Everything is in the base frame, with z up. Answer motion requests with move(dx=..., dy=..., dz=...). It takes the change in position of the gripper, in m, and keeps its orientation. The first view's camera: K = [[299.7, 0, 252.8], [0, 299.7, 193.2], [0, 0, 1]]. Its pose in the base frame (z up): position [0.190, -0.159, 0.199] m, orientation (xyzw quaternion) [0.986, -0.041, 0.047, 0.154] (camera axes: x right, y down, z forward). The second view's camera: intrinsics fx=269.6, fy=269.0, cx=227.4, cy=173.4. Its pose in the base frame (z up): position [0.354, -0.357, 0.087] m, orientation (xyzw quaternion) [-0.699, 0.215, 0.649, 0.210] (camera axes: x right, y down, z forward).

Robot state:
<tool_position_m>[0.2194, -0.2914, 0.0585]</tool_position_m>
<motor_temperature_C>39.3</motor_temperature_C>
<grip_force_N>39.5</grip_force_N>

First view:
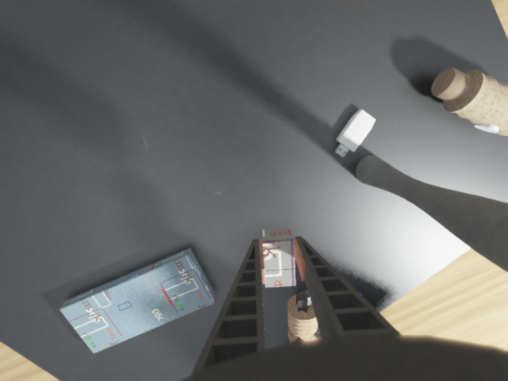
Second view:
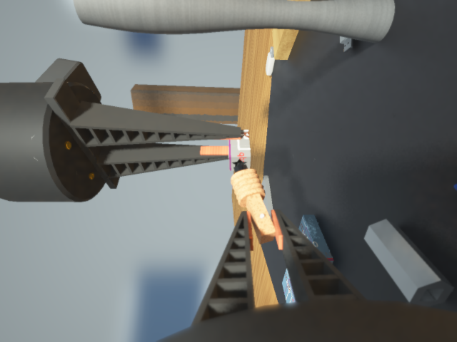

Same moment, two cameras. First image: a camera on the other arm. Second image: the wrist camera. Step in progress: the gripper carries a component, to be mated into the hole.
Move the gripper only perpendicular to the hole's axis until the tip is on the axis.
move(dx=-0.0122, dy=0.0000, dz=-0.0017)
